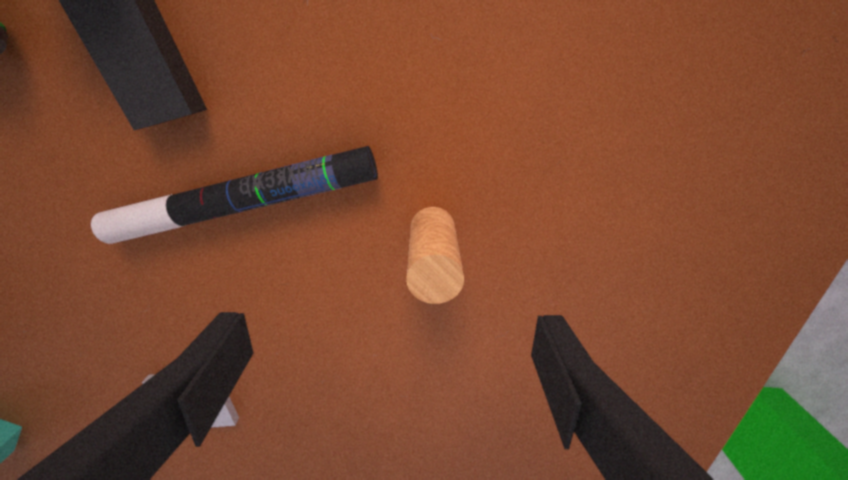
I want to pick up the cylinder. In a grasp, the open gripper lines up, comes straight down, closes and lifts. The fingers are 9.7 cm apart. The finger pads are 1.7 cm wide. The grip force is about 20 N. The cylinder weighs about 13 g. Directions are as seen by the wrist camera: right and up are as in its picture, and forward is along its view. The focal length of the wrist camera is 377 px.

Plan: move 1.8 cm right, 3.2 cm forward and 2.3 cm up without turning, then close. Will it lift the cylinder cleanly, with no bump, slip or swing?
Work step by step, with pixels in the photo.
Open fingertips: (326, 260) and (553, 262)
Their height above the table: 4.1 cm
Way in: clear.
The fingers overlap it by 1.1 cm from their tips.
Width at the pads: 2.3 cm
Once gripped, the pads press on it head-on.
Weight: about 13 g
Center of mass: (433, 250), 0.3 cm horizontally from the middle of where it's gripped
The pads can hold that.
Answer: Yes.

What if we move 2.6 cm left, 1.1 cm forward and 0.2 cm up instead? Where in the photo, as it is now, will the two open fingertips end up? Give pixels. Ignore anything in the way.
(193, 321) and (454, 323)

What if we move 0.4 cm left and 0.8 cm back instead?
(227, 339) and (529, 341)

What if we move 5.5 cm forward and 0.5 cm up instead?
(301, 294) and (501, 296)

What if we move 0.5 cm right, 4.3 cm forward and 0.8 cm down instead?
(304, 327) and (517, 329)
